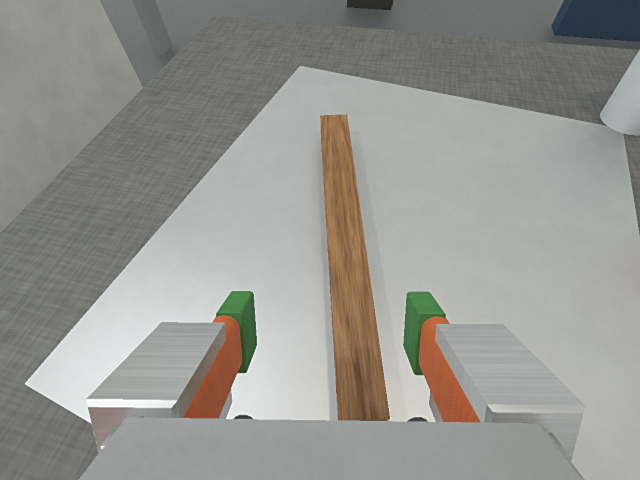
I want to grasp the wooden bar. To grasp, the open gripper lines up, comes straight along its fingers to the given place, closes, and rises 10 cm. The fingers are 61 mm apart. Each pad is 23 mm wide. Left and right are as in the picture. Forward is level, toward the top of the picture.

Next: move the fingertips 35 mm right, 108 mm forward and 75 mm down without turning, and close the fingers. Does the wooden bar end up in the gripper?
No
